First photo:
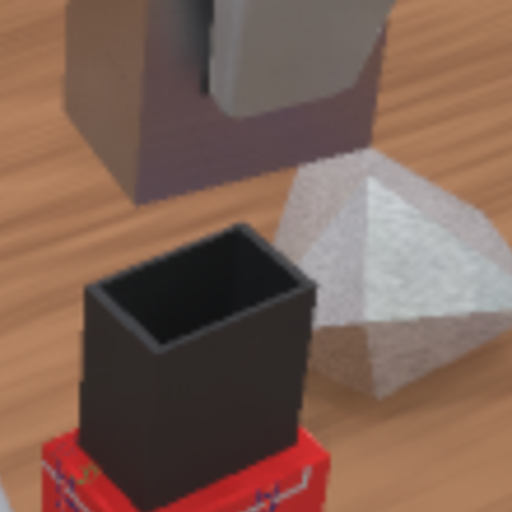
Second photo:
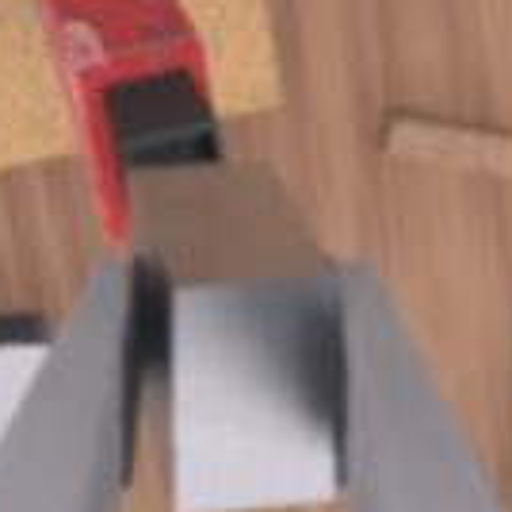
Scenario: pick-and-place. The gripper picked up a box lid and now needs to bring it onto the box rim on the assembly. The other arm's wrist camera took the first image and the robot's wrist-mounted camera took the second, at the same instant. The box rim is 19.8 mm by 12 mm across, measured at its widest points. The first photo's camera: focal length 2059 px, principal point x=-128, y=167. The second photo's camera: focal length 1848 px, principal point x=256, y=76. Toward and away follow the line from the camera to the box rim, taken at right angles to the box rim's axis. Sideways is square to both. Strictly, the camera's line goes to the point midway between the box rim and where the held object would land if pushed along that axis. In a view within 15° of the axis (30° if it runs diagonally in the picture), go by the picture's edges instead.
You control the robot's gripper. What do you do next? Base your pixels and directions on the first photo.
Twist the box lid 10° anticlockwise, as seen from its rear end. Move the box lid 2.2 mm away from the viewer. Then push it straight on.
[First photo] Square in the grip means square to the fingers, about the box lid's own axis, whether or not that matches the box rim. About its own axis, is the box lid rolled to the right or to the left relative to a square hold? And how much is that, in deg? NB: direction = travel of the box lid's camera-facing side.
0°
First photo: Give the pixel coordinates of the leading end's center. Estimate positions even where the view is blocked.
x=213, y=131
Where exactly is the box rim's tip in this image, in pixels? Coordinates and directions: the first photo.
x=201, y=285
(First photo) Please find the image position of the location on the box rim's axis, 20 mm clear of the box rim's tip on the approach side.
x=215, y=123
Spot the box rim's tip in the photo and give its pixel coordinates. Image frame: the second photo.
x=184, y=205
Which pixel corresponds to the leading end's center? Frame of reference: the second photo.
x=198, y=263
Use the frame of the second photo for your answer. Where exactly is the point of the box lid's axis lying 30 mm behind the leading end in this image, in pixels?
x=250, y=385
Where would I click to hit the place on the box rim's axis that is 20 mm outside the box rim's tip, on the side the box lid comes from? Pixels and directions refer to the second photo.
x=213, y=270
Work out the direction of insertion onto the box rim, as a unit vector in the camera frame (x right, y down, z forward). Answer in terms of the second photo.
[-0.20, -0.30, 0.93]
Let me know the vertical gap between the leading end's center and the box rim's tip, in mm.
20.6 mm
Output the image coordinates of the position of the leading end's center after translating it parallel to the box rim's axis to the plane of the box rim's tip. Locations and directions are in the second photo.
x=169, y=197
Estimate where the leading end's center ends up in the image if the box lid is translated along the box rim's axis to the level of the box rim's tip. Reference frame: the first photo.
x=198, y=299
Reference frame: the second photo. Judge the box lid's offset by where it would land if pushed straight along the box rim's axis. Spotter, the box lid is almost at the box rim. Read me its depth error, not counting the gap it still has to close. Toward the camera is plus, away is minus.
+1.8 mm
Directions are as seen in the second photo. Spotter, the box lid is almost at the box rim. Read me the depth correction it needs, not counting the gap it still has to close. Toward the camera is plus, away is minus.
-1.8 mm
